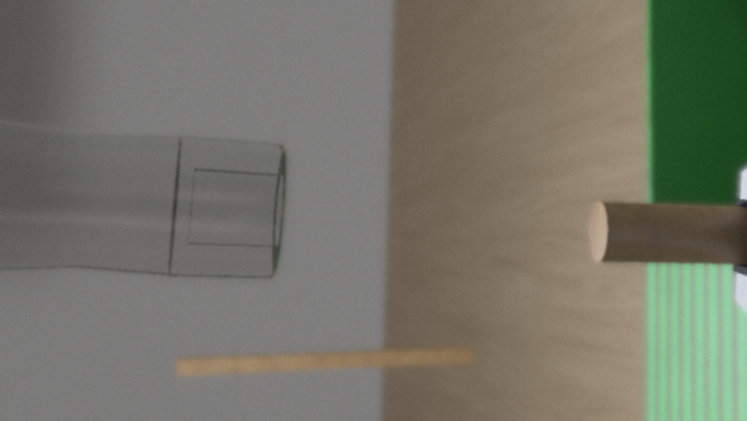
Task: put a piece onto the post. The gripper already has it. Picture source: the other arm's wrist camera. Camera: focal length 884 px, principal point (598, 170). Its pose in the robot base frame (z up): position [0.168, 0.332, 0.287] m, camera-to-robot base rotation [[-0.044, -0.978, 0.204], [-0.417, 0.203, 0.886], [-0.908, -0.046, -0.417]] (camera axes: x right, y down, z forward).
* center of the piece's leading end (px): (279, 210)
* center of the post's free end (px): (598, 231)
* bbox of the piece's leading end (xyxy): [271, 142, 286, 279]
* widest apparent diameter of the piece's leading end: 137 px
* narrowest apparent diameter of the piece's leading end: 11 px
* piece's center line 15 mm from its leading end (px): (79, 200)
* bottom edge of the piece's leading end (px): (273, 279)
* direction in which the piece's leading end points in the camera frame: [0.91, 0.07, 0.41]
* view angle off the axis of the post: 72.5°
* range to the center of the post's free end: 8.4 cm
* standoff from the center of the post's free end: 2.85 cm
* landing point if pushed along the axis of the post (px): (595, 220)
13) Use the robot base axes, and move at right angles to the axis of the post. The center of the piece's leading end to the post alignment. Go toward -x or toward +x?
-x
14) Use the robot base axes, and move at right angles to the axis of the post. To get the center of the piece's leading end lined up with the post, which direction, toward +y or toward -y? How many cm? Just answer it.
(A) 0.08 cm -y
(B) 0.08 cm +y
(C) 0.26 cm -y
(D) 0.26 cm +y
A
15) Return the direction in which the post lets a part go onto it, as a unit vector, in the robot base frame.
[-0.03, -0.12, -0.99]
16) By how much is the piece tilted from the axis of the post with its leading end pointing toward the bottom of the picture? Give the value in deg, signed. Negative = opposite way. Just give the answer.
1.2
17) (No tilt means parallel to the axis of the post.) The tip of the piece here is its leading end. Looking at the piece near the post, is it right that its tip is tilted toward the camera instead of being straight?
No
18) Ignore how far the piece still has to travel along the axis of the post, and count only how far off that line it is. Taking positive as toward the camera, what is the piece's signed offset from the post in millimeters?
-1.0 mm
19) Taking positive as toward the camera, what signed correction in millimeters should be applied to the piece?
+1.0 mm
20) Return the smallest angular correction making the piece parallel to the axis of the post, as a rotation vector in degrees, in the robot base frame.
[-7, 0, 0]
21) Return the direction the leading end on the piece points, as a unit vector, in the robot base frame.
[-0.03, -0.01, -1.00]
